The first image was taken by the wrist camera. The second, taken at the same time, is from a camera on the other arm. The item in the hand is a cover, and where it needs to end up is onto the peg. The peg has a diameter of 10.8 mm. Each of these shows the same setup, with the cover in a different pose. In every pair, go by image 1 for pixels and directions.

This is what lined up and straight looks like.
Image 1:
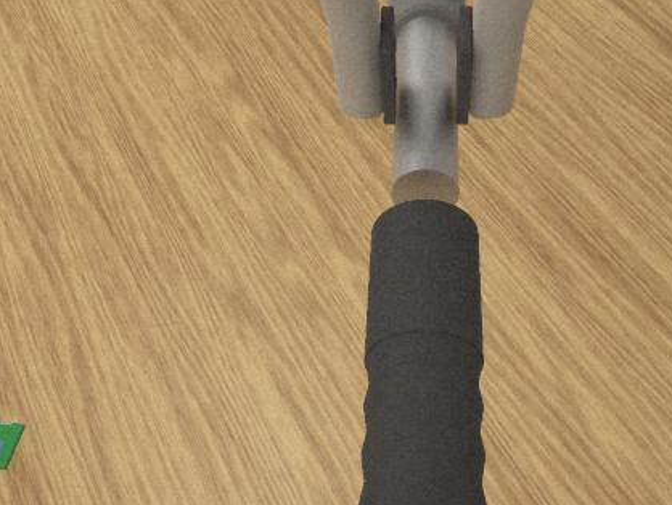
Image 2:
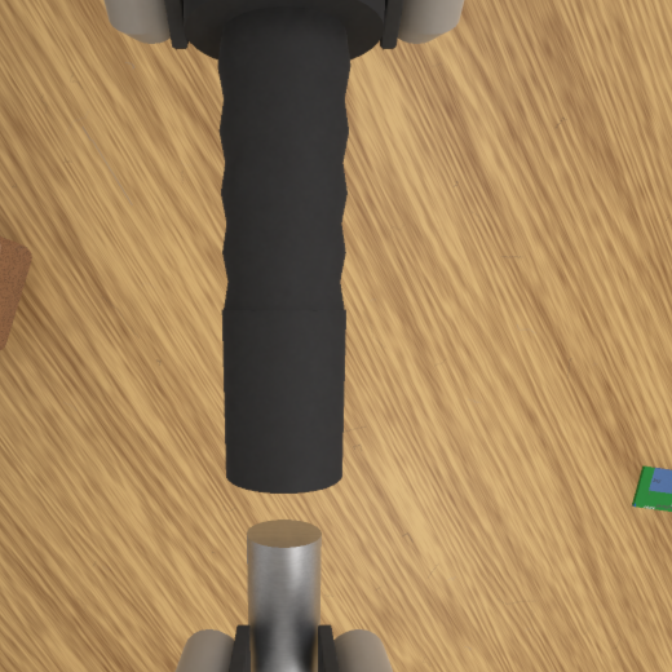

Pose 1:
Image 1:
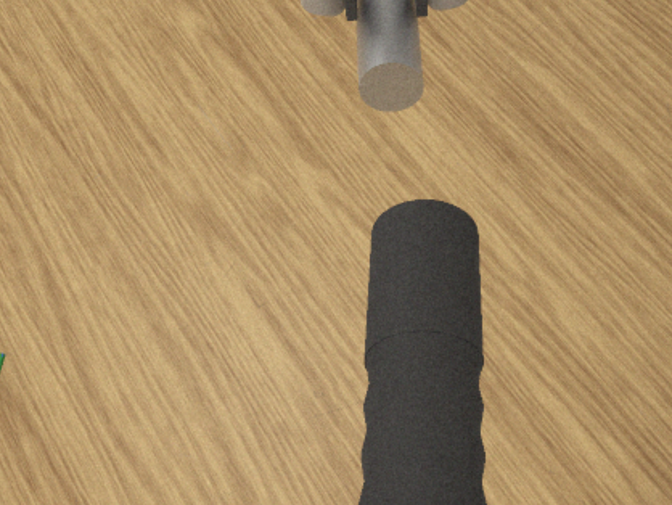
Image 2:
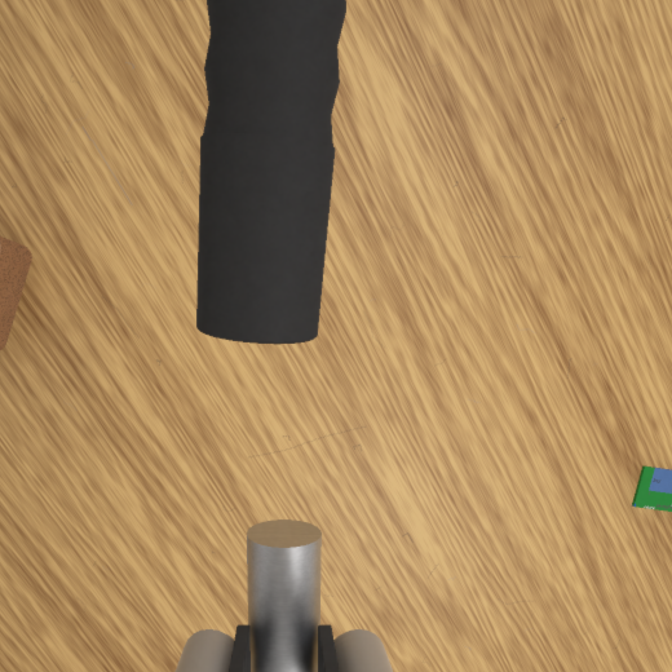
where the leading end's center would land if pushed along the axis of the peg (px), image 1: (413, 94)

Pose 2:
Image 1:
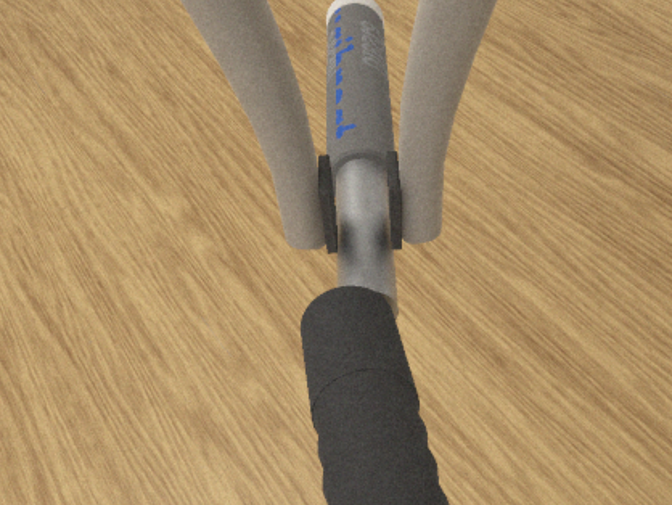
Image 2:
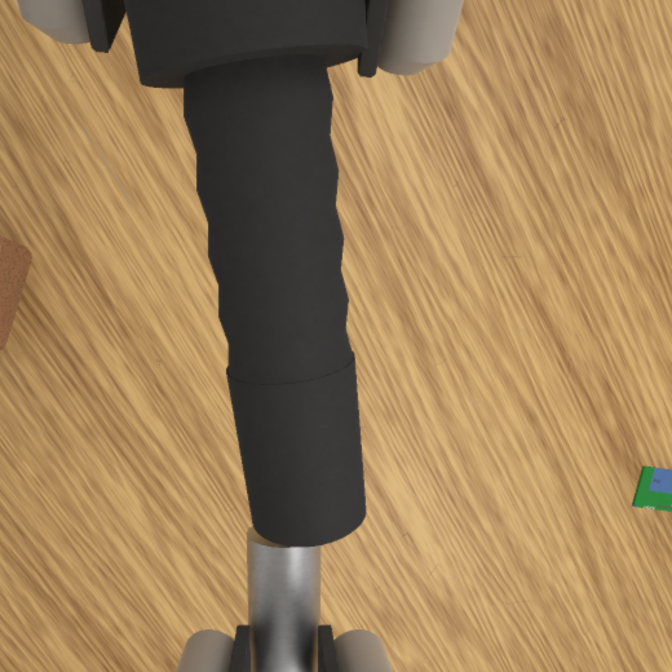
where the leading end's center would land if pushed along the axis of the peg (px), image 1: (347, 313)

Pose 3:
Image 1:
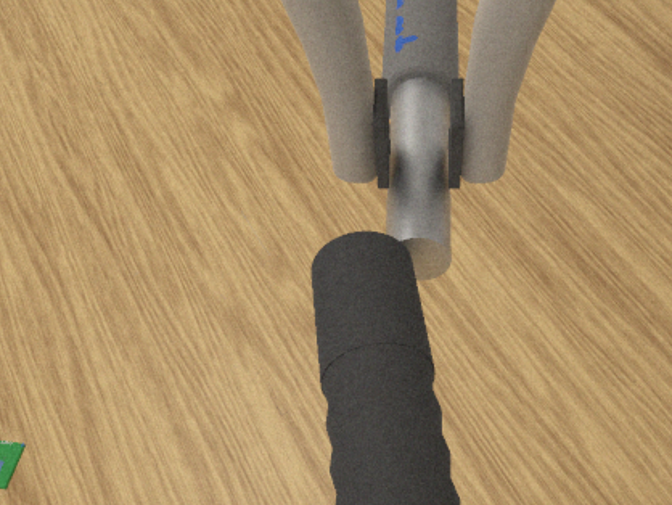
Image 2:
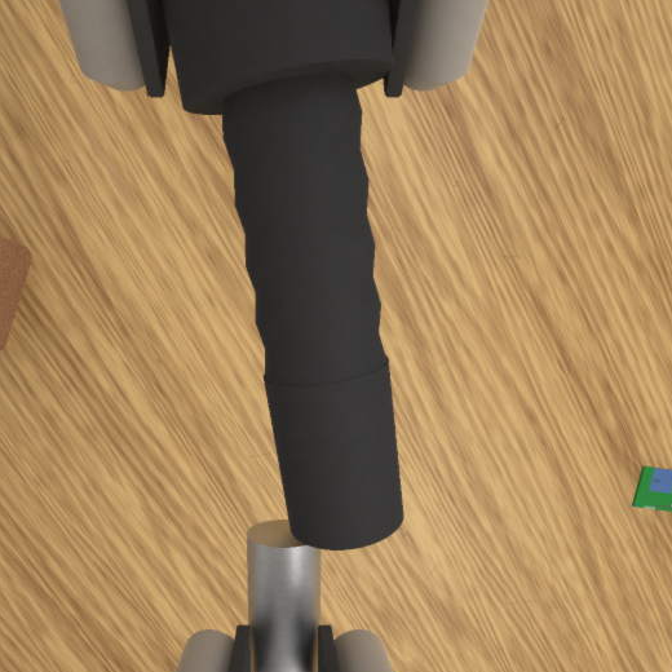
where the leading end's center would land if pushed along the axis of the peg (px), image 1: (362, 260)

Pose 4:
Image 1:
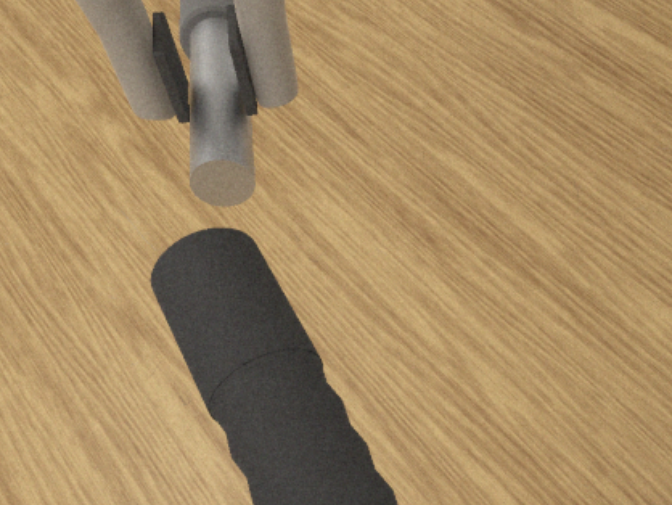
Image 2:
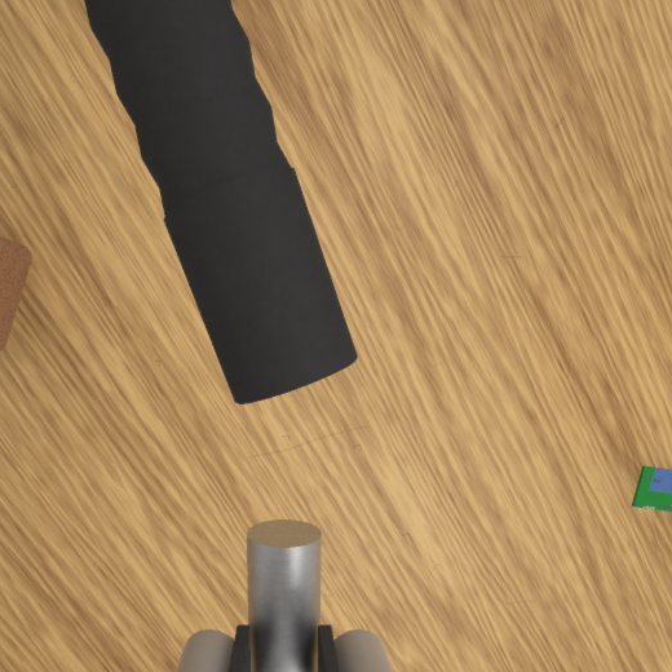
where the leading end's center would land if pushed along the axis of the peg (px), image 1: (204, 158)

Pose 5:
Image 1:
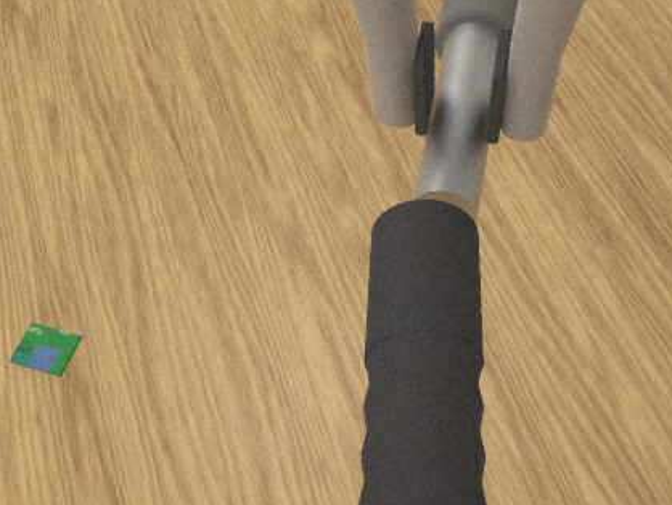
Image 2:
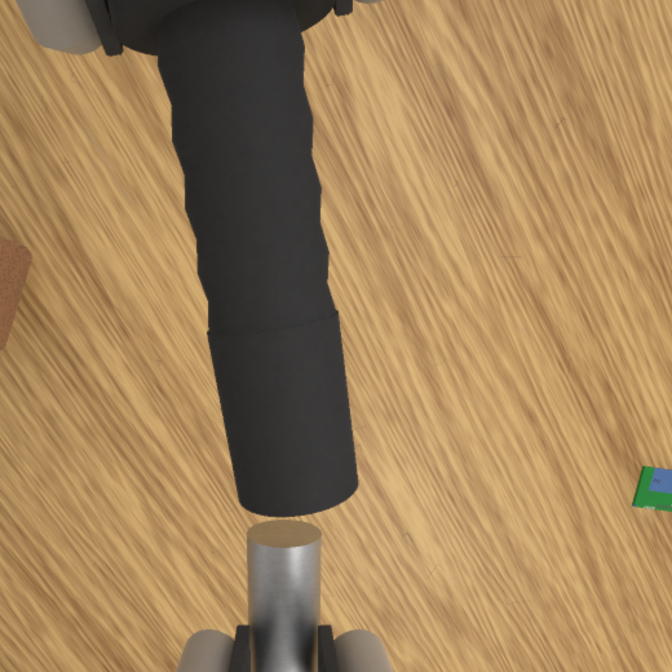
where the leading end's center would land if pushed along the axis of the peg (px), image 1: (432, 196)
